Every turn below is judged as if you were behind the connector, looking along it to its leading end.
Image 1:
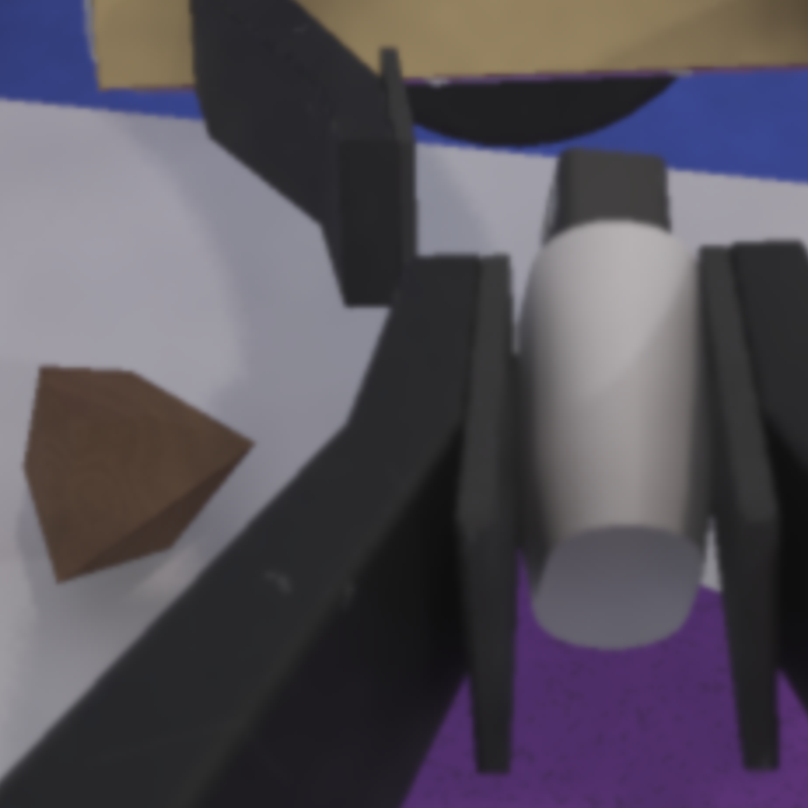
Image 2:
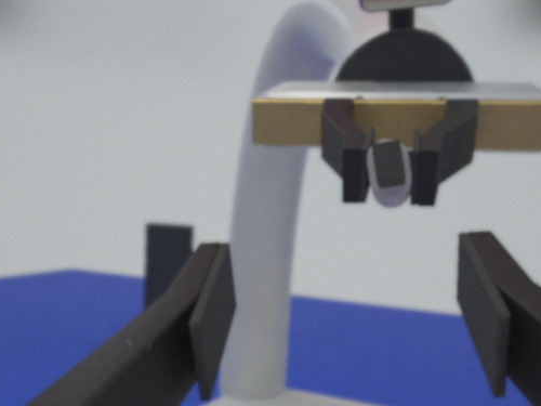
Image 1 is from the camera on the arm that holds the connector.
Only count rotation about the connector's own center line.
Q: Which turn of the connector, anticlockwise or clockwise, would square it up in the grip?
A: anticlockwise

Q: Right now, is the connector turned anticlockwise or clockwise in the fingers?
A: clockwise

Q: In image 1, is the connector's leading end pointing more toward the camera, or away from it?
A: away
